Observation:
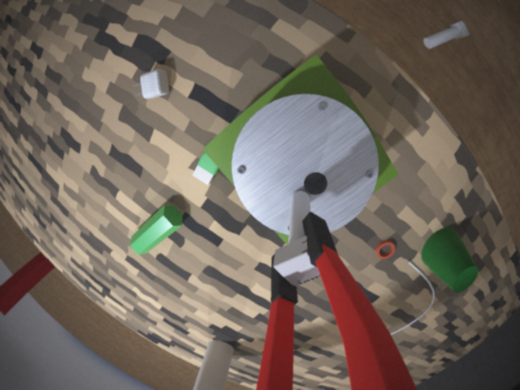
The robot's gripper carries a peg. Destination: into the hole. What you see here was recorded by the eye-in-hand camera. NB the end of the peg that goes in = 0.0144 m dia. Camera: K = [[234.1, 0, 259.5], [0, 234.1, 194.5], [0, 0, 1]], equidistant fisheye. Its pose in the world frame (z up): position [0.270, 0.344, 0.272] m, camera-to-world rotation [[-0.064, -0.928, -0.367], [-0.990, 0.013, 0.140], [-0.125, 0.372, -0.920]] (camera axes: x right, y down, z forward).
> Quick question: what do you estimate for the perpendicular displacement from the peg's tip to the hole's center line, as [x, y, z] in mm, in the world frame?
[12.0, -11.7, 0.0]
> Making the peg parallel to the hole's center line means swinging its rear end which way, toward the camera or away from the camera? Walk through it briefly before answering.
Tip at [300, 199]
50 mm back along its center line: [300, 242]
If it were straight, that would be at [302, 233]
The difference has a component of 9.7 px away from the camera
At about 1.45 px/mm, that's 9.7 / 1.45 = 6.7 mm
Its rear end leans asin(6.7 / 50) = 8° that way, so its tip points toward the camera
=> Toward
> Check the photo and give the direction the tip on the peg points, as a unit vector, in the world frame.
[0.14, -0.03, -0.99]
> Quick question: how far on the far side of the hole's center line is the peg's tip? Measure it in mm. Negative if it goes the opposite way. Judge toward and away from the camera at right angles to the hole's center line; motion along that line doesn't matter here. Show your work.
Tip at [300, 199], hole at [315, 183]
Gap along the axis ≈ 1.2 mm
Pushed straight in, it lands at [300, 198]
Its miss has a component of 11.9 px away from the camera
Scale that way ≈ 1.23 px/mm
Offset = 11.9 / 1.23 = 9.7 mm
=> 9.7
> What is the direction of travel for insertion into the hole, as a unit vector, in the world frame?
[0.00, 0.00, -1.00]
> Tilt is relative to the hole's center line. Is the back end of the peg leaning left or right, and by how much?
Left, 3°
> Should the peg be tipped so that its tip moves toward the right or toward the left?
Its tip should move toward the left.
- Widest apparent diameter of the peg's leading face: 19 px
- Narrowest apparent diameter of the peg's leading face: 16 px
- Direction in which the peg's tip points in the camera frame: [0.14, -0.50, 0.85]
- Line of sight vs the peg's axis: 31°
